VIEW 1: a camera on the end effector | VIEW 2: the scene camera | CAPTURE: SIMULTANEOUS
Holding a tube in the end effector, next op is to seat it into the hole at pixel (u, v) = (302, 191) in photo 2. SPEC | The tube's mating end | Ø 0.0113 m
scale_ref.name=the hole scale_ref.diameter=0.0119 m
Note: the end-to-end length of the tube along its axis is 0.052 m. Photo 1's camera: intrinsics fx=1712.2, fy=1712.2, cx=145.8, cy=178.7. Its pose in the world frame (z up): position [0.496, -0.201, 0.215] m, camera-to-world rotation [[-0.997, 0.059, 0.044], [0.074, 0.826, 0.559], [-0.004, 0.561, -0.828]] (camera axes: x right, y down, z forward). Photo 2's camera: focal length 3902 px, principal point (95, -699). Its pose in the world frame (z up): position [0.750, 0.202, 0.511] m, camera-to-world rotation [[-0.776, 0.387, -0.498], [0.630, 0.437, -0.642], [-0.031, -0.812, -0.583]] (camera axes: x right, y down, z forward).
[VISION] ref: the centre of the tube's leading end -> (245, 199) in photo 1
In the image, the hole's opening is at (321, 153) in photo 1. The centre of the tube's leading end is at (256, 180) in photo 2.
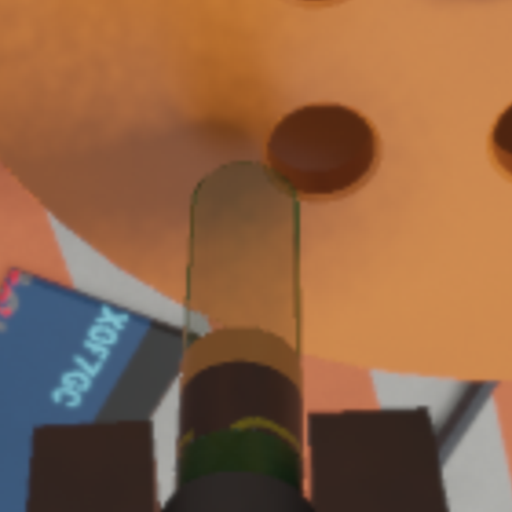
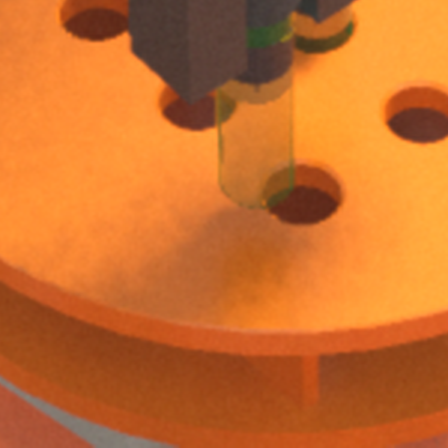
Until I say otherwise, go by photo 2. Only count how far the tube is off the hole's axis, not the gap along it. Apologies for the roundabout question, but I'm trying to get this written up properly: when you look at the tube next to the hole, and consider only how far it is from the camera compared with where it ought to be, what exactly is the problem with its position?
It's too close to the camera
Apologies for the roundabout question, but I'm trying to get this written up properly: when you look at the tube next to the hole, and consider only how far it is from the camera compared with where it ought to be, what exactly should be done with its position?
Move it farther from the camera
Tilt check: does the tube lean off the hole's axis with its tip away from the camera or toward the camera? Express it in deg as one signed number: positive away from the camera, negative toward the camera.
5
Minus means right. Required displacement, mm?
-6.8 mm
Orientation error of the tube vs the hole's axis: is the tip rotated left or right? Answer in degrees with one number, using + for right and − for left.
0
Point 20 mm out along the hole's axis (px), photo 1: (337, 263)
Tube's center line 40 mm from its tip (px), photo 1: (239, 487)
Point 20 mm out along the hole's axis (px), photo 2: (302, 99)
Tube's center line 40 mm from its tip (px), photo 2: (254, 8)
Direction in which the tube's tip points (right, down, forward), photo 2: [0.04, 0.76, 0.65]
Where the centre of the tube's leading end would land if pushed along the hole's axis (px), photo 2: (257, 219)
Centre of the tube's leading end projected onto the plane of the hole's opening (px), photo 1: (241, 155)
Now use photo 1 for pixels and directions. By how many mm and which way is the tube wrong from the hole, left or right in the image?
8.7 mm left
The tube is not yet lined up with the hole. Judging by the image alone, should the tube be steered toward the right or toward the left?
Toward the right
